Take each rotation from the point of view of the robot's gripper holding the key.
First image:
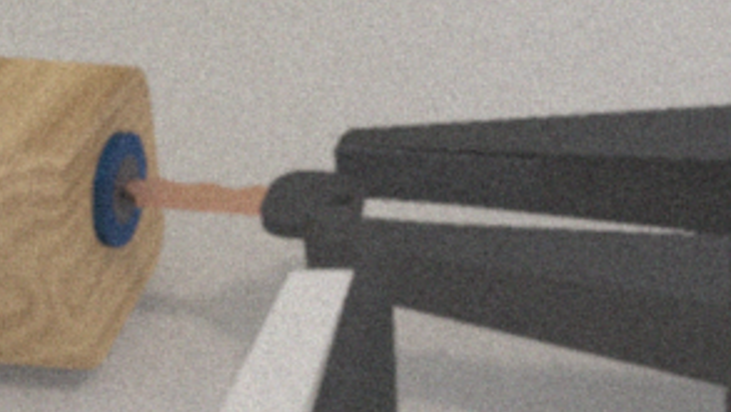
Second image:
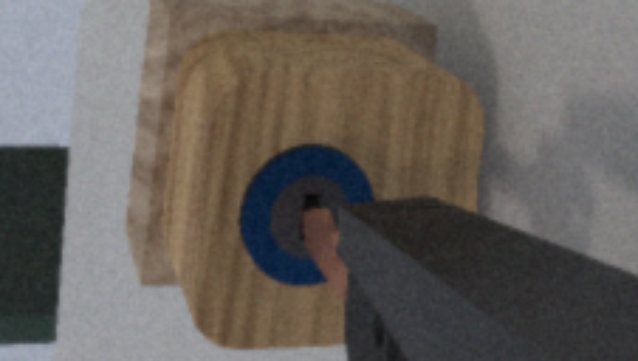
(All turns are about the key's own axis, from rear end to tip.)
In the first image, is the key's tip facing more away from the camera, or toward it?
Away
